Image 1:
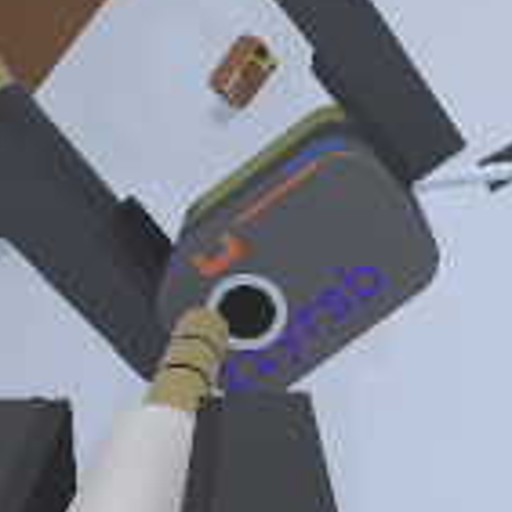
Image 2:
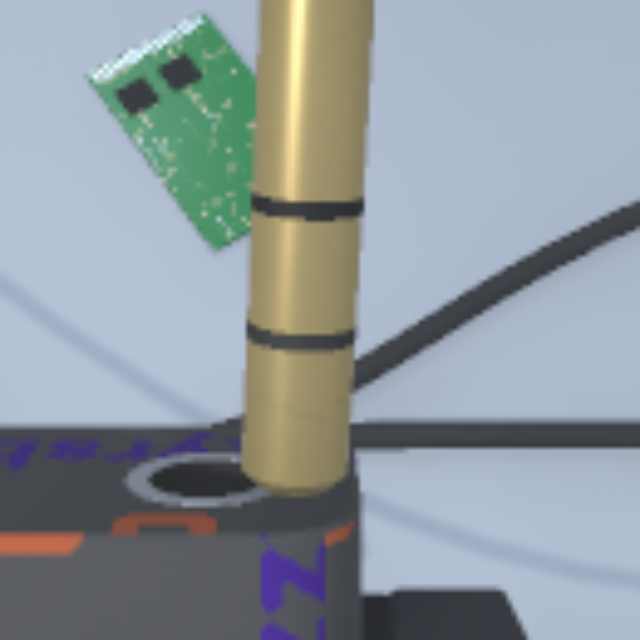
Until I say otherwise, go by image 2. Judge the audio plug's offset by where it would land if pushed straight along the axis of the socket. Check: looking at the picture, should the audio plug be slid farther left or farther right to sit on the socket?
Farther left
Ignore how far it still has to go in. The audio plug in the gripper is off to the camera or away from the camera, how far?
To the camera, 1.7 mm.
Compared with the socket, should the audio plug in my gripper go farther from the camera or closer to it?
It should go farther from the camera.
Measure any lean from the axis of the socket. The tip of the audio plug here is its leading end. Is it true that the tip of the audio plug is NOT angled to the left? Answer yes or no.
no
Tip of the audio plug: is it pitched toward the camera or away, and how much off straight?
Away, 2°
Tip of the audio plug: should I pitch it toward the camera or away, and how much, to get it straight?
Toward, 2°
